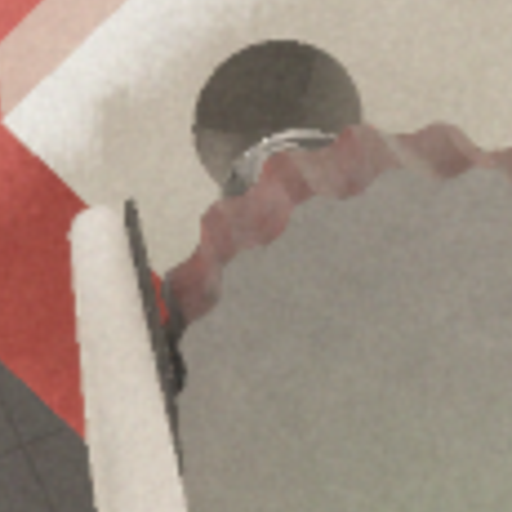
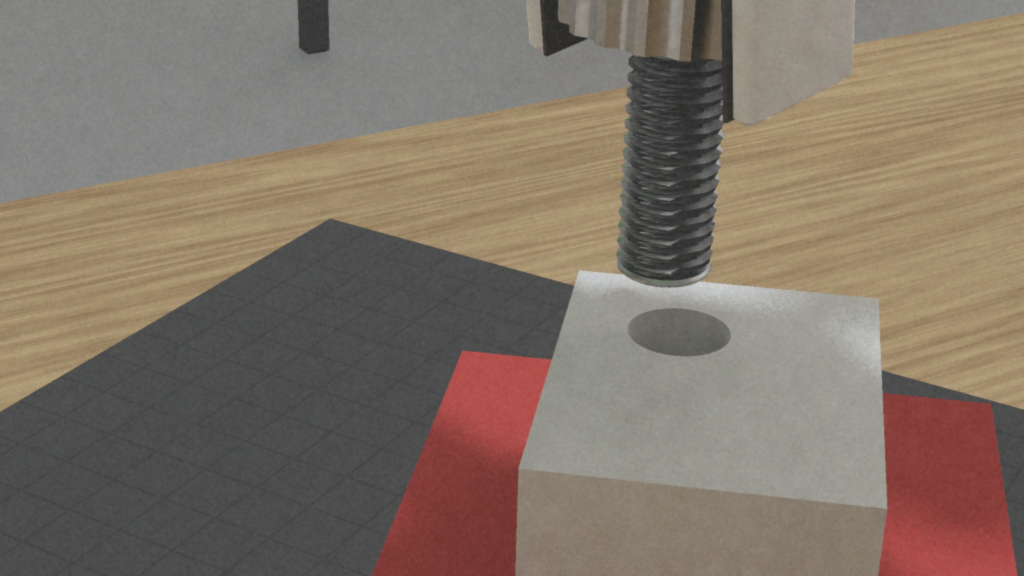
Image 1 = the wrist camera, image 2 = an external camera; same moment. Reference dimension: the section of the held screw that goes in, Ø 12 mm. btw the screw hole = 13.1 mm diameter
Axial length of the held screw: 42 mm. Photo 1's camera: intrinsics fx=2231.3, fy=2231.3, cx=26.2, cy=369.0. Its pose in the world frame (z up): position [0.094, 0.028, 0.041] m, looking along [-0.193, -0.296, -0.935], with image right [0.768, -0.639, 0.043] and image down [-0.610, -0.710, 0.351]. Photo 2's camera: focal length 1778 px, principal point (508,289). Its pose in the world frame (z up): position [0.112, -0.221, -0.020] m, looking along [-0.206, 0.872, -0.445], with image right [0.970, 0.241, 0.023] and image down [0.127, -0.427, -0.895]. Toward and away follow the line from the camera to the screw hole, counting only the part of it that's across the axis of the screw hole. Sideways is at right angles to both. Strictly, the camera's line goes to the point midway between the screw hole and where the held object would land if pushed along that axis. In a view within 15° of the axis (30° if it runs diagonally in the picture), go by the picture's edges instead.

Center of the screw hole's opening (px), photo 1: (277,124)
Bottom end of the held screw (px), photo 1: (297,205)
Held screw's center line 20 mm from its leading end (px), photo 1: (349,292)
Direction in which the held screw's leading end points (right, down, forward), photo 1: [-0.05, -0.35, 0.94]
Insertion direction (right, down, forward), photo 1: [-0.04, -0.35, 0.94]
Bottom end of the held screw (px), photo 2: (663,267)
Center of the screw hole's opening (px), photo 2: (679,331)
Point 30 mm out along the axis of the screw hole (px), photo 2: (695,109)
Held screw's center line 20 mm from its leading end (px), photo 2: (674,115)
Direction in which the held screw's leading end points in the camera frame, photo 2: [-0.03, 0.89, 0.45]
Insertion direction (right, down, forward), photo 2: [-0.02, 0.90, 0.44]
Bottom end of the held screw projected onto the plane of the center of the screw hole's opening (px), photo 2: (658,339)
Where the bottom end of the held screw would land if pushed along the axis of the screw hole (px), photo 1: (276,168)
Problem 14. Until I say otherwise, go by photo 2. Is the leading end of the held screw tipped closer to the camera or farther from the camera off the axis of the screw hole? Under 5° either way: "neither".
neither
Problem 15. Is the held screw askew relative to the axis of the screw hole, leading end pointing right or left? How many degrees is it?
0.5° left
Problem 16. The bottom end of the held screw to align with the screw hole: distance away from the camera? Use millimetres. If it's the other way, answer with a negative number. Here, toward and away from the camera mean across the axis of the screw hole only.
2.4
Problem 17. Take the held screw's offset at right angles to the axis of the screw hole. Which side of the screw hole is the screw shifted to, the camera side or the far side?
The camera side, 2.4 mm.
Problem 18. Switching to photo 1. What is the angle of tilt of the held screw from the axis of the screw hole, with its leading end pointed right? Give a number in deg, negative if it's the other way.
-0.6
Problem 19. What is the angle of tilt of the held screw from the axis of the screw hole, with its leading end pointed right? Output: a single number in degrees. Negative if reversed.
-0.6
